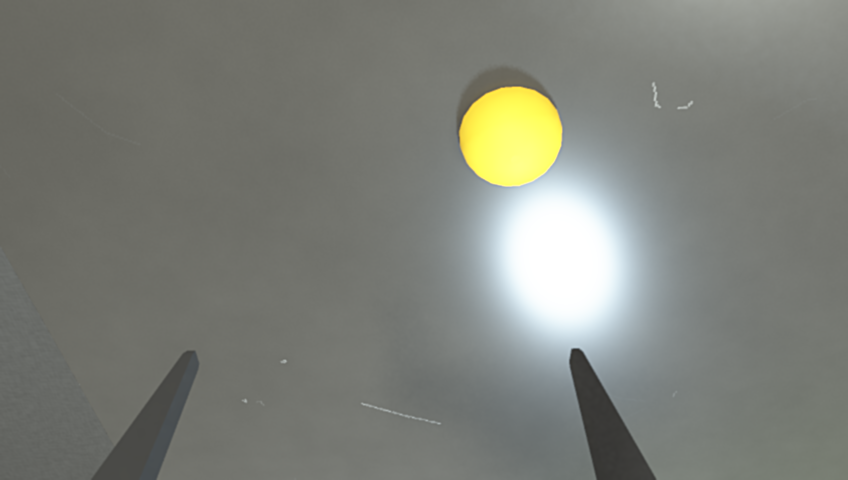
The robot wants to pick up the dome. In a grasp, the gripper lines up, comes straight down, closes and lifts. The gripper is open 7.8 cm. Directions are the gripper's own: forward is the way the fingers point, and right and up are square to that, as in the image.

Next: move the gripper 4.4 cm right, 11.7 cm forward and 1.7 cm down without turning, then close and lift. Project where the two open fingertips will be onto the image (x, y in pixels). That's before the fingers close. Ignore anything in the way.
[417, 159] and [624, 158]

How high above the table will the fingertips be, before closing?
2.4 cm

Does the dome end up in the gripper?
No
